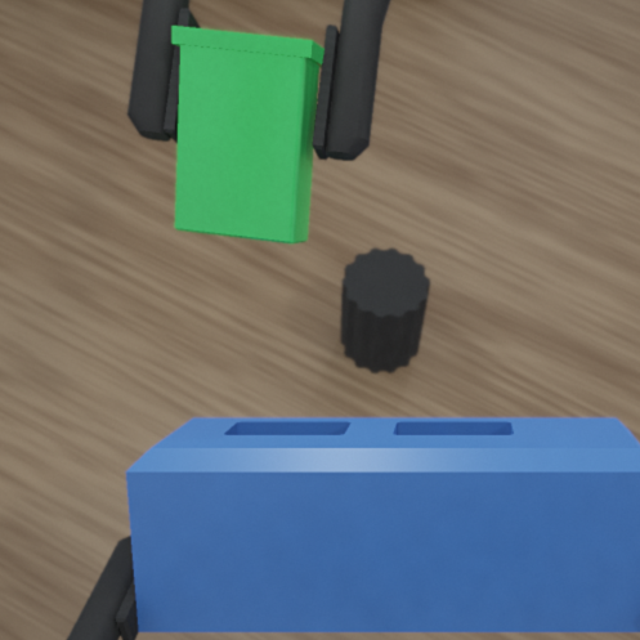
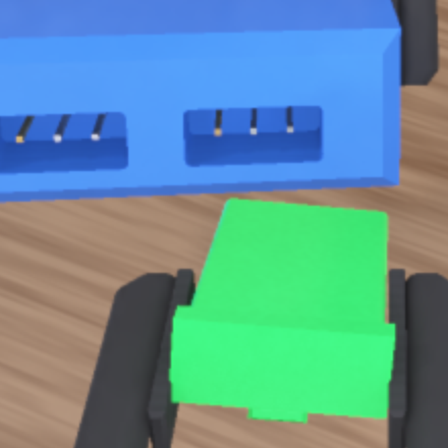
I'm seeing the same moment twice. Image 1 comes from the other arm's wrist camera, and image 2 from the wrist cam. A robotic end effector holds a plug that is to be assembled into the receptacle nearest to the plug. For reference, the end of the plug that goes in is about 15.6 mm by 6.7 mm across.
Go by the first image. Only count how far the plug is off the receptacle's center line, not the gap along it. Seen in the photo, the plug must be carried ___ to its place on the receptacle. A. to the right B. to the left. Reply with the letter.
A
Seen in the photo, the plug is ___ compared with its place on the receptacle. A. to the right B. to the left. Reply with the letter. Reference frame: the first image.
B
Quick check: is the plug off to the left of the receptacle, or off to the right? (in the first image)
It's off to the left.
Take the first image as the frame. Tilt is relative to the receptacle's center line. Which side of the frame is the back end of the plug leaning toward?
Right
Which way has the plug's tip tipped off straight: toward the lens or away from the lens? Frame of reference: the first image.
Away from the lens, by 3°.
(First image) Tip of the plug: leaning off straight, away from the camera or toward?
Away
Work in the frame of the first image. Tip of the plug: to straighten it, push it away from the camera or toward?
Toward
